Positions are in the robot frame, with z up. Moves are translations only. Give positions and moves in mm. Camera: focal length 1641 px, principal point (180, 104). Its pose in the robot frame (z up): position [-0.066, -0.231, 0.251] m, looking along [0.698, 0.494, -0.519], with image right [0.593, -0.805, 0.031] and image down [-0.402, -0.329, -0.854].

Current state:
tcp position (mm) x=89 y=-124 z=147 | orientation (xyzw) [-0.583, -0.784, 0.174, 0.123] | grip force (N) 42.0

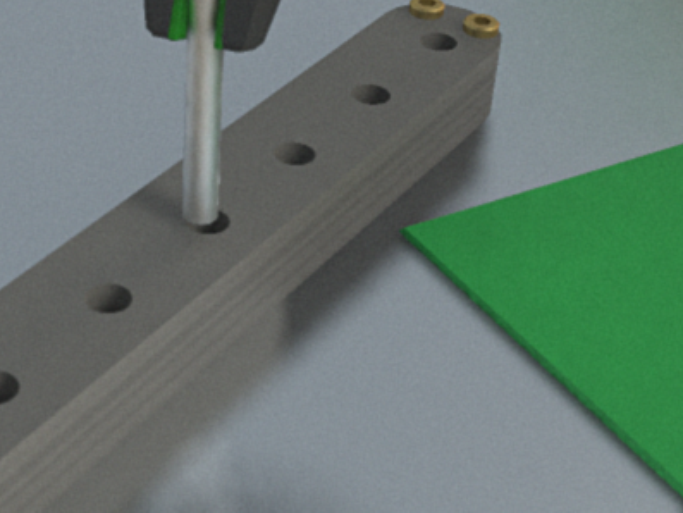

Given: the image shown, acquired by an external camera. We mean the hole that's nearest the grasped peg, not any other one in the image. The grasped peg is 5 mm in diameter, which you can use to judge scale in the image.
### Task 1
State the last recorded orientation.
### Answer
[-0.583, -0.784, 0.174, 0.123]
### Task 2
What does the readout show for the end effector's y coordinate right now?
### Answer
-124
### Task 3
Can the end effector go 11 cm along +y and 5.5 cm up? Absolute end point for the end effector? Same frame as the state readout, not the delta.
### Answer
x=89 y=-14 z=202
